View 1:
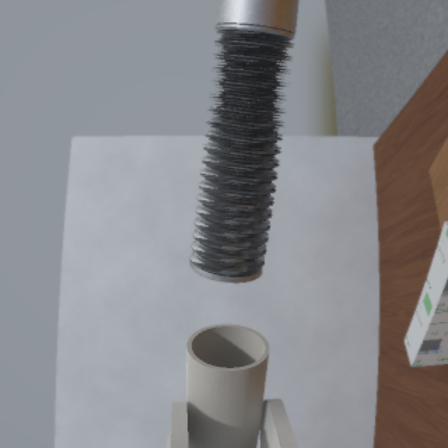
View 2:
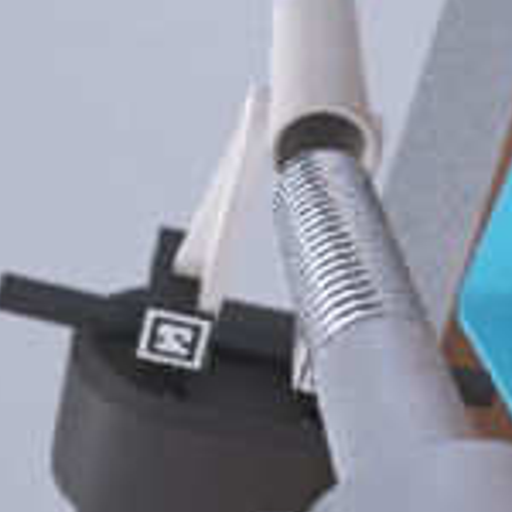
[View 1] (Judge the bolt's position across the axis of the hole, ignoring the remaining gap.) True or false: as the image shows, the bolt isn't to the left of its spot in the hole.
False
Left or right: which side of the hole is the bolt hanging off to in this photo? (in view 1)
left
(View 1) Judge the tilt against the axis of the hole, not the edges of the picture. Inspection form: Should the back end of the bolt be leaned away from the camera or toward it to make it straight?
The back end should be leaned 5° toward the camera.
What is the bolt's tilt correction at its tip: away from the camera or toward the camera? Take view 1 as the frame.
The tip needs 5° away from the camera.
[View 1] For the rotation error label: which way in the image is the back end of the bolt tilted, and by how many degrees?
Right, 5°
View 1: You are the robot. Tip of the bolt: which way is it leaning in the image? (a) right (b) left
b
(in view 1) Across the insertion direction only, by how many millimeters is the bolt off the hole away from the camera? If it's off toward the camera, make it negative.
+2.8 mm
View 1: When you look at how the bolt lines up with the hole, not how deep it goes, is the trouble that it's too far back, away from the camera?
Yes
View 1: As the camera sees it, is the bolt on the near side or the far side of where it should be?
the far side
